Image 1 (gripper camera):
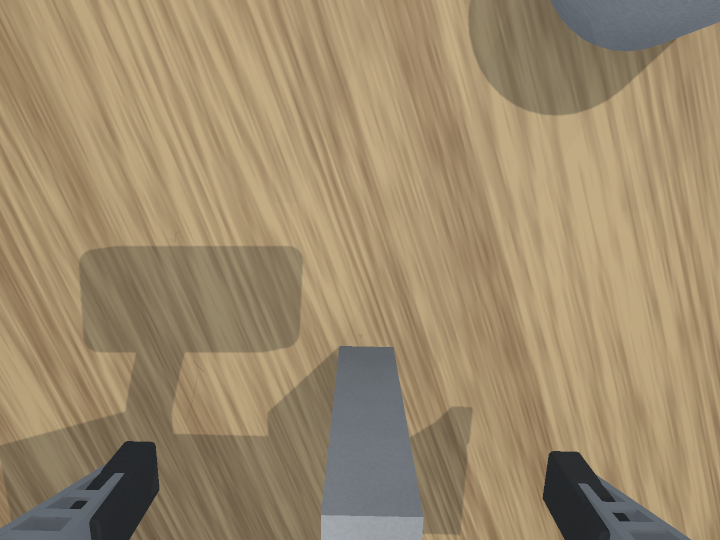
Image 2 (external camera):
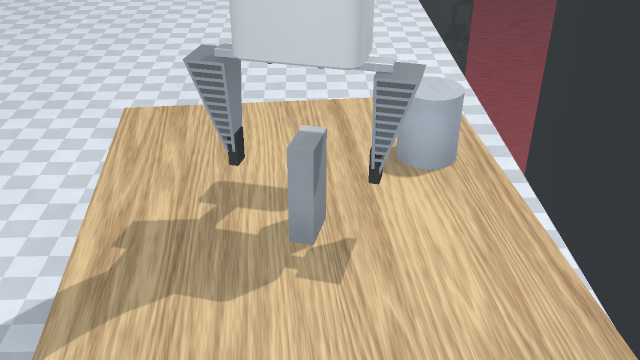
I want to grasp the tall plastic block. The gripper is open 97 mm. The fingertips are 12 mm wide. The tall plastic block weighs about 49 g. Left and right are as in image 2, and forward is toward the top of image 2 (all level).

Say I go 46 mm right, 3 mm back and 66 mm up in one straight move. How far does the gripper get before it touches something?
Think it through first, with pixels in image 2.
Path of the gripper's tip: (304, 169) to (371, 86)
Height above the table: 48 mm to 114 mm
Nothing is in the way.
Answer: All the way
